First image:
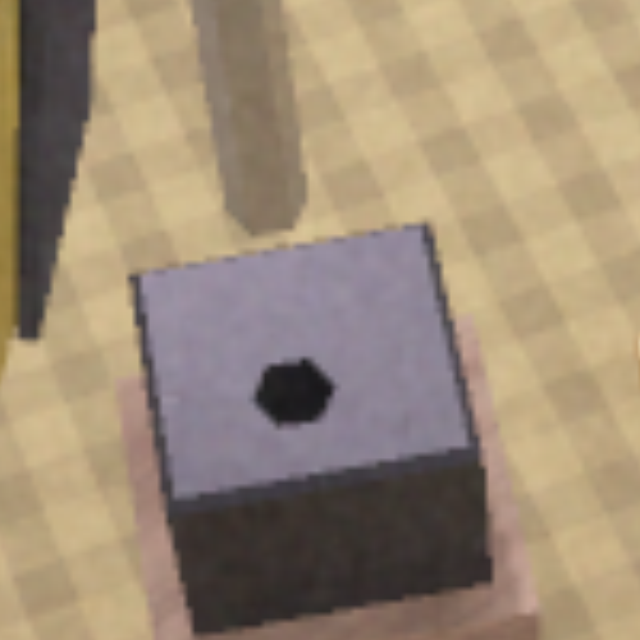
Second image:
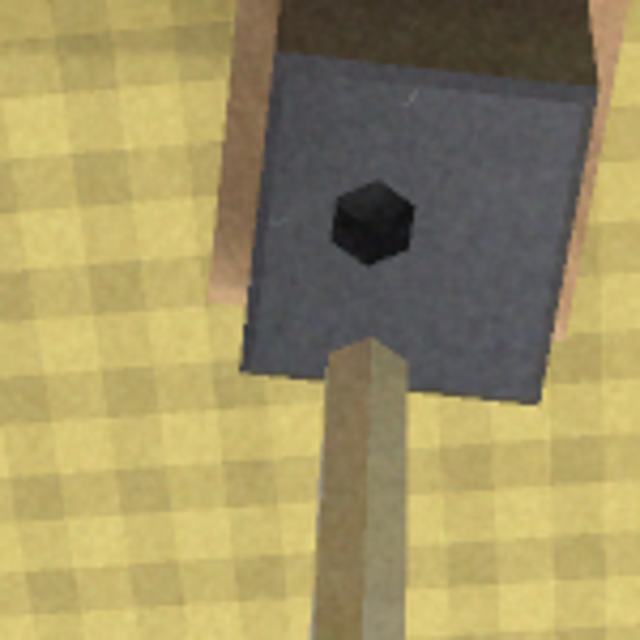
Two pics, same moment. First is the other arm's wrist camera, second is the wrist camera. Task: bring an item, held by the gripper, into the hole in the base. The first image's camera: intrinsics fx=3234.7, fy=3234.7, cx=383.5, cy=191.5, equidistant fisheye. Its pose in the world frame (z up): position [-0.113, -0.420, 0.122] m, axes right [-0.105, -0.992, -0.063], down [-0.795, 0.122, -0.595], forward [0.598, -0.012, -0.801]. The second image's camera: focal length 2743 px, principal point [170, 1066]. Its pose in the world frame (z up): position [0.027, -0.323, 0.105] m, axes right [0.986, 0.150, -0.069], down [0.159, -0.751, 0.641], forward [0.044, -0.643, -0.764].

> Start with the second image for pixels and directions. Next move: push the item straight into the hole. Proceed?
Yes. It's lined up and straight, so push it straight in.

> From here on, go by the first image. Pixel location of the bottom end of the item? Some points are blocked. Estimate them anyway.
[267, 206]

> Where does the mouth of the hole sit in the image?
[293, 392]

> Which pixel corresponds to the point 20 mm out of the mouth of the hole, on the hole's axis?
[273, 260]

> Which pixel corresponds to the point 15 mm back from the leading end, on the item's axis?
[249, 91]

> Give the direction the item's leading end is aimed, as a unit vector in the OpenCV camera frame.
[0.06, 0.59, 0.80]

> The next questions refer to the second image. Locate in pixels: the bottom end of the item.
[365, 376]

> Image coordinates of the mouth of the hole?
[372, 223]

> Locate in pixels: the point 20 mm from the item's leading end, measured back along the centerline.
[361, 505]

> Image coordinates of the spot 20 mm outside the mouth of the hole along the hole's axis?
[369, 329]

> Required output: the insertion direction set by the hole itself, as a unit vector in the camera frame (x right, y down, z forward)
[0.07, -0.64, 0.76]

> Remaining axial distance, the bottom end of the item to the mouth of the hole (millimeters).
27.6 mm

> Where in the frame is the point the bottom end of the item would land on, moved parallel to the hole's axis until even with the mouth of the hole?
[370, 226]

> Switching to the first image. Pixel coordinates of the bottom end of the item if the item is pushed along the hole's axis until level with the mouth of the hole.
[296, 393]

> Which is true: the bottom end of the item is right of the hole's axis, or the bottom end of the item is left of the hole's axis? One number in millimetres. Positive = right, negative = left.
0.2
